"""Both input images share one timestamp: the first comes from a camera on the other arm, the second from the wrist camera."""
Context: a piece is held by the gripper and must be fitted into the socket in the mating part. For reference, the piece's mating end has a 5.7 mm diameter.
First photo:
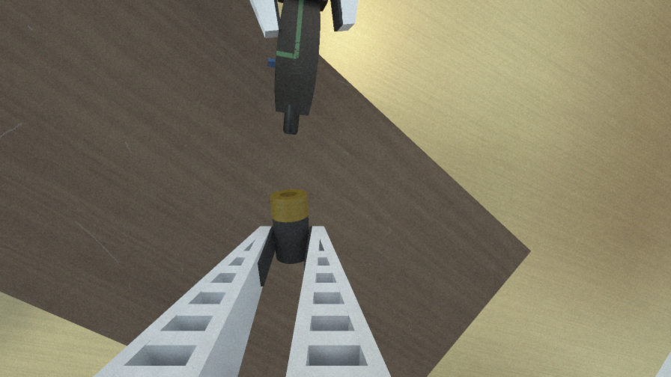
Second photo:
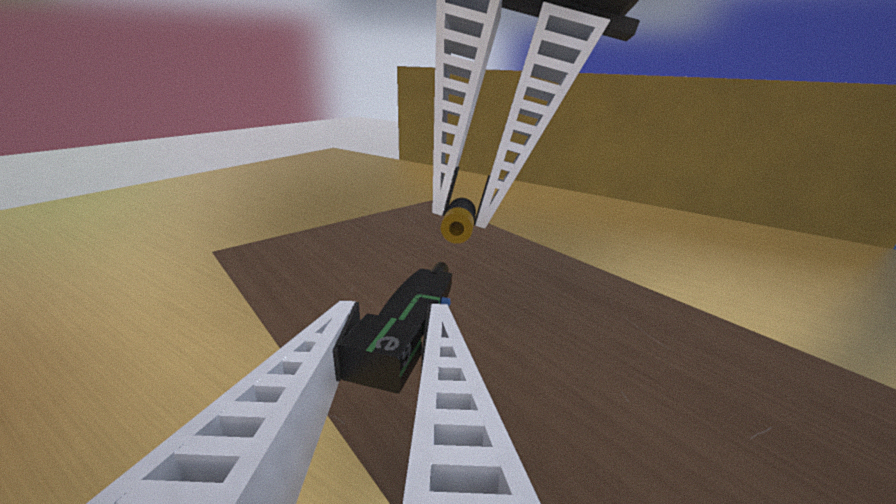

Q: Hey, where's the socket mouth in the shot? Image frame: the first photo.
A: (288, 194)
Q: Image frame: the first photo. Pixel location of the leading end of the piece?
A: (290, 133)
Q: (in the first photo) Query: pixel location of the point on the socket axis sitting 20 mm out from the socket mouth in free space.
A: (284, 140)
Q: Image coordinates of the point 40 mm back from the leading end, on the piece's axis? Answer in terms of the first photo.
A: (300, 19)
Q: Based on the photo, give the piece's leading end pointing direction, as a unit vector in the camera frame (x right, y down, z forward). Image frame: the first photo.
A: [-0.13, 0.97, 0.23]
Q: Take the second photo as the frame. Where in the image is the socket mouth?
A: (456, 228)
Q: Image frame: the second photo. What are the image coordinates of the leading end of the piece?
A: (442, 267)
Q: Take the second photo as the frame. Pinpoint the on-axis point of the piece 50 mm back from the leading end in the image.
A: (386, 344)
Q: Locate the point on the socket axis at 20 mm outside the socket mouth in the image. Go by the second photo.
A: (450, 246)
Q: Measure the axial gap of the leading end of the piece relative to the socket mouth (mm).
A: 21.5 mm
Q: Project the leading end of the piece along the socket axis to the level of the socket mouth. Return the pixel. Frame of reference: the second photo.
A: (449, 245)
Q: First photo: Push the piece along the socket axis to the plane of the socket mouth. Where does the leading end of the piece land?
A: (294, 188)
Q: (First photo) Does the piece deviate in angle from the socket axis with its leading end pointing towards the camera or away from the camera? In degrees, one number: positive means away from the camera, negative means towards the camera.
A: -1
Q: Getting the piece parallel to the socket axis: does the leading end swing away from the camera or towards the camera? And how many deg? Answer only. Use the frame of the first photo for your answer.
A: Away, 1 degree
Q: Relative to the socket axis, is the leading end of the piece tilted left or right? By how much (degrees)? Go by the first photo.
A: Left, 9 degrees
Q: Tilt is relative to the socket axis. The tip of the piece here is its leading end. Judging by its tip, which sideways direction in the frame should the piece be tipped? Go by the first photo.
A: Right
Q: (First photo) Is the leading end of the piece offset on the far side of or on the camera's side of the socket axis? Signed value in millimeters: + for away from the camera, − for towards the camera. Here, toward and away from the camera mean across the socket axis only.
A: 8.2
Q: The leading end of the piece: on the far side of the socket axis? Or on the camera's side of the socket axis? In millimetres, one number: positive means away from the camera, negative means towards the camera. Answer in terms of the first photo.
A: 8.2
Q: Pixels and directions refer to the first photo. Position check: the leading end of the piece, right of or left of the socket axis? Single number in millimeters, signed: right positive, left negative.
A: 2.3
